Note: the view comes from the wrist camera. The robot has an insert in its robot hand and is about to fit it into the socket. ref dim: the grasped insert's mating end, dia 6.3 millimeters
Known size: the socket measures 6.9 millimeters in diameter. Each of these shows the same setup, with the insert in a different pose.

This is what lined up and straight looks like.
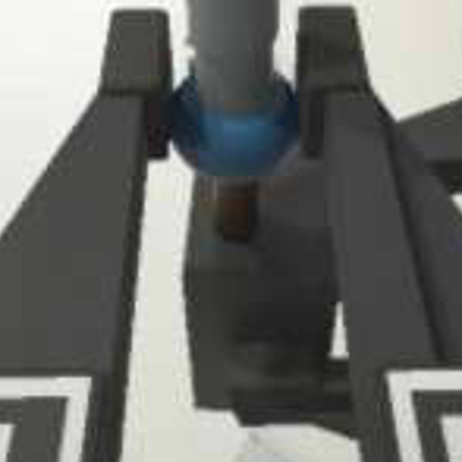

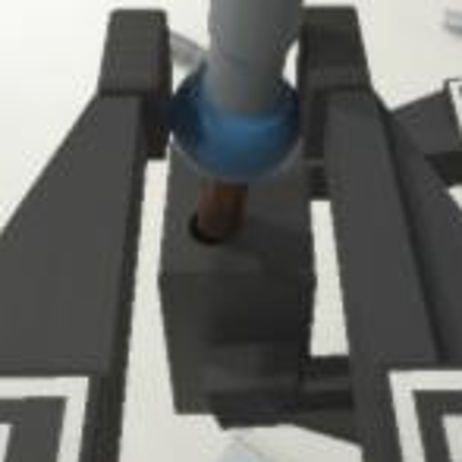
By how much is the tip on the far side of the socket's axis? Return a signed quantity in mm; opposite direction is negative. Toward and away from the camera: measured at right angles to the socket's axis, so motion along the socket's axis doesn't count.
0

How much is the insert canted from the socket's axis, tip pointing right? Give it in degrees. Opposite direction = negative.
-7

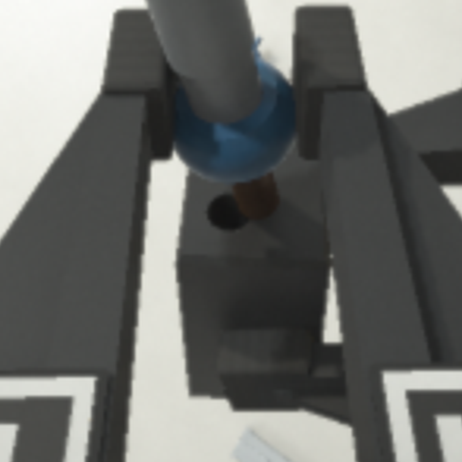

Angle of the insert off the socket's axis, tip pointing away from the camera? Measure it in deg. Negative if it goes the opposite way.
+8

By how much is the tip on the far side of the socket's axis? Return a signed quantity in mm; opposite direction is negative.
+1

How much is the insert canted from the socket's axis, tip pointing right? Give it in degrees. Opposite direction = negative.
+9

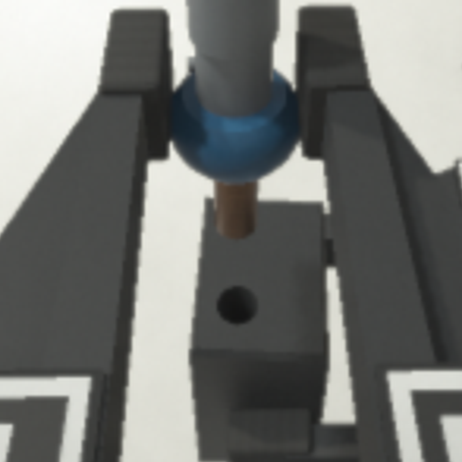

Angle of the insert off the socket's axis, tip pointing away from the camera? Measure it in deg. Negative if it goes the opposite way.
0

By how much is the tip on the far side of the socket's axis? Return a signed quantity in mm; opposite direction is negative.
0

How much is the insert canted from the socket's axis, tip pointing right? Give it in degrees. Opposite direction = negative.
0

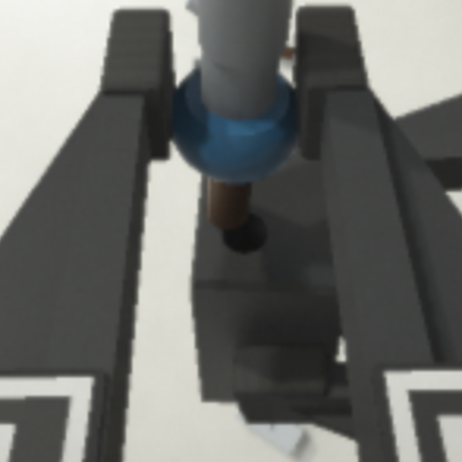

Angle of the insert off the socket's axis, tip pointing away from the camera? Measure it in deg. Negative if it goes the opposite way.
0

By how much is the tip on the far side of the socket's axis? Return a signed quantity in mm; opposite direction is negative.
+3

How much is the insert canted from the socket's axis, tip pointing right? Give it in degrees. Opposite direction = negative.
-4

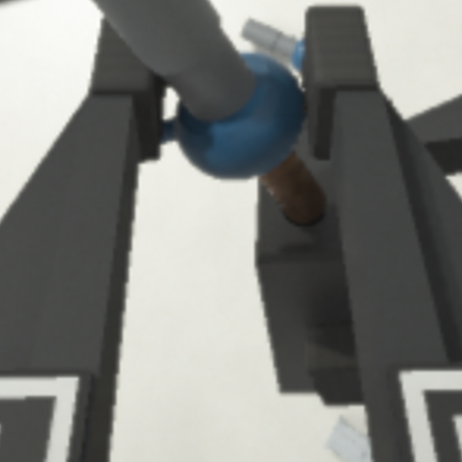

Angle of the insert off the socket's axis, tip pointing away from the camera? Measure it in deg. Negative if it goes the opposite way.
+1

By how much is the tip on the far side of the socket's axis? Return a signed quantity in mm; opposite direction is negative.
-1

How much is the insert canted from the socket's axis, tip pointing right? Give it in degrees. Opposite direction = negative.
+20

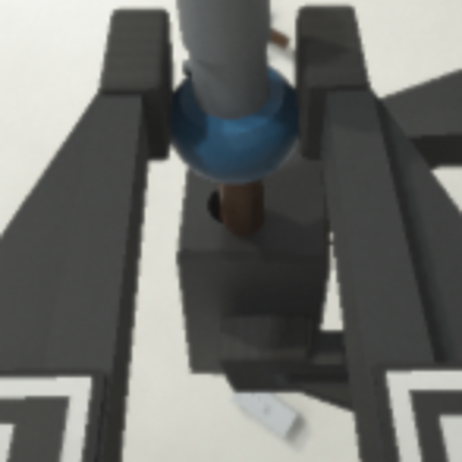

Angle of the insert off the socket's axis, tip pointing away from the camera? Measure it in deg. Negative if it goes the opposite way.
-3

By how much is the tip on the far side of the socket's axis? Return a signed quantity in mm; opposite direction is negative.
-3

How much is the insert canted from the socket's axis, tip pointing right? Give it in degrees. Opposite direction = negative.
+3

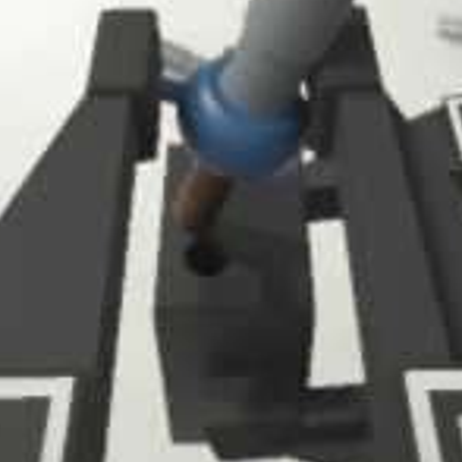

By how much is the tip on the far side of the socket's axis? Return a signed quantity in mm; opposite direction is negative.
+4

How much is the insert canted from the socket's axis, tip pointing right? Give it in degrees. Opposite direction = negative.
-20
